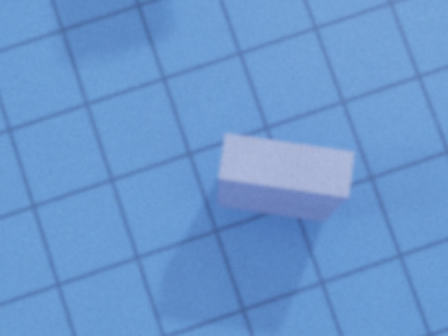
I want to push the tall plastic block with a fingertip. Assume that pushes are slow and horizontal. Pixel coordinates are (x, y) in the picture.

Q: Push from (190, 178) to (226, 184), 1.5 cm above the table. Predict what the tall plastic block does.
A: It slides along with almost no turn.
